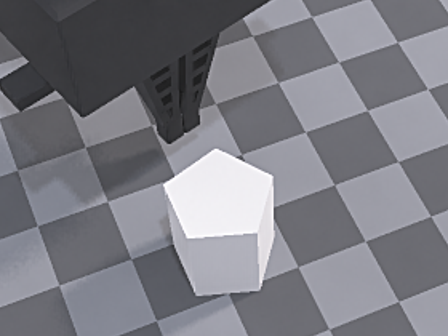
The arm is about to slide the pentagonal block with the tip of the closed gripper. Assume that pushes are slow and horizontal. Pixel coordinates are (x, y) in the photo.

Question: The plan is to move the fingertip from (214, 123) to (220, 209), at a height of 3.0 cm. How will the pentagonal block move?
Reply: It slides along with almost no turn.
